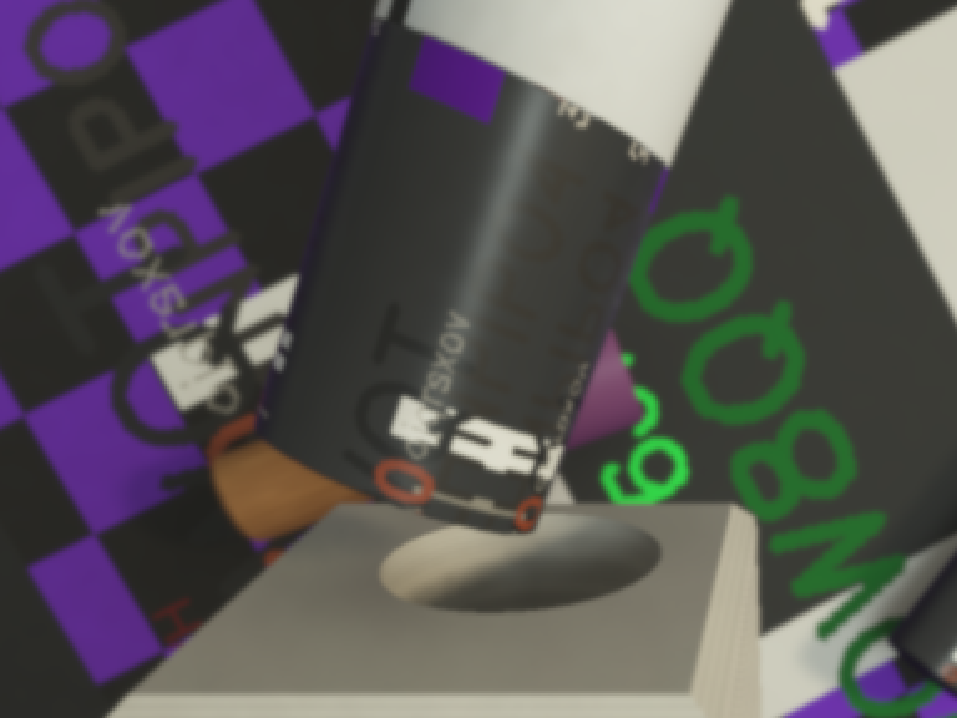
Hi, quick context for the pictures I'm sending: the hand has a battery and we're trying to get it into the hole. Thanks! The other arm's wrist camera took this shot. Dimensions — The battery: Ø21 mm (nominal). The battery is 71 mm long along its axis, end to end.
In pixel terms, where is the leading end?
x=400, y=480
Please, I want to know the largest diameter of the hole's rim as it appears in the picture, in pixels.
283 px
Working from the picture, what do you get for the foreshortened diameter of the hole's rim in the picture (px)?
96 px
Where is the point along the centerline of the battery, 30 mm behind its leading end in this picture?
x=535, y=76
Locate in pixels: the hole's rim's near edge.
x=537, y=610
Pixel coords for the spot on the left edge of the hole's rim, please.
x=379, y=573
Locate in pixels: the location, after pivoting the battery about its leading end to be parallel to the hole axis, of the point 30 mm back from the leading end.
x=319, y=19
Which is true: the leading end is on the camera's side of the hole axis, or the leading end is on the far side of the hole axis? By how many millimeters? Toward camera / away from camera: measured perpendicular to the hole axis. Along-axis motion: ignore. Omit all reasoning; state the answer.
Camera's side, 2.8 mm
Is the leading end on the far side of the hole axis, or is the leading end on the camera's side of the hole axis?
Camera's side
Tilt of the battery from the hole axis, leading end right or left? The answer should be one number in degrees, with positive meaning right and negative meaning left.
-26.5
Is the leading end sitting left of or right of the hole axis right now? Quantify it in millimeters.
Left, 8.4 mm
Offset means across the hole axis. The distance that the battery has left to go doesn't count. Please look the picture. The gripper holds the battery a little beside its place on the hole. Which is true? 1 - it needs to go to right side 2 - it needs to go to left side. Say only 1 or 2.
1
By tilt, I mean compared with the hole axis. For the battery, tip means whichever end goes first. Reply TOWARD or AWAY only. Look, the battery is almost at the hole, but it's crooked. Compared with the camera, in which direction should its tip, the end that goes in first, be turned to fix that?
AWAY
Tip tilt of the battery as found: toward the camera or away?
As found, the tip is tilted 5.4° toward the camera.
